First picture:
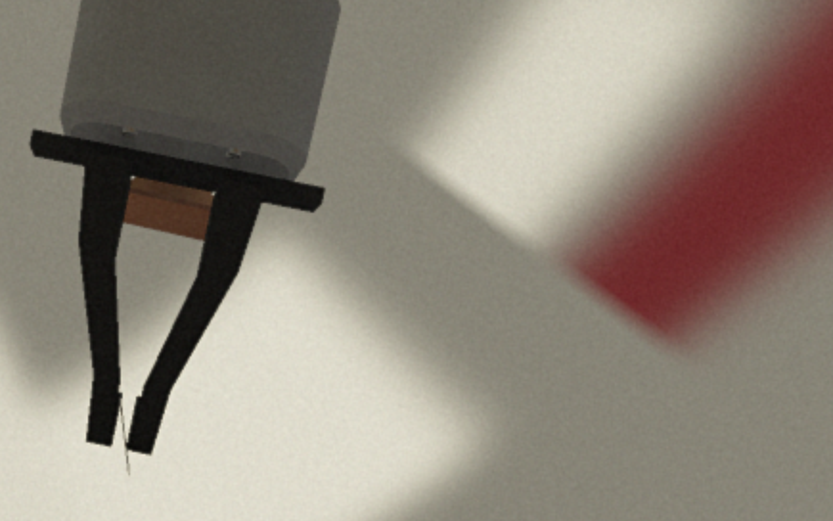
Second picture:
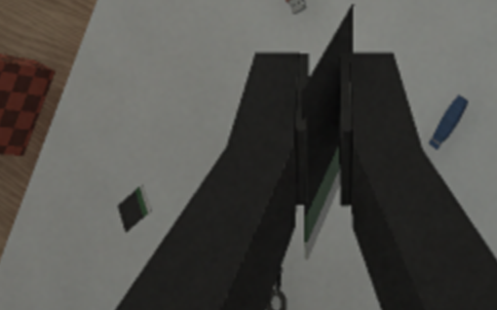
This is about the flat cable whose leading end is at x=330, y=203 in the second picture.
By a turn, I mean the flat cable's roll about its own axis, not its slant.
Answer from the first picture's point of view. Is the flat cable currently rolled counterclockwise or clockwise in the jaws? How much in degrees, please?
19 deg counterclockwise
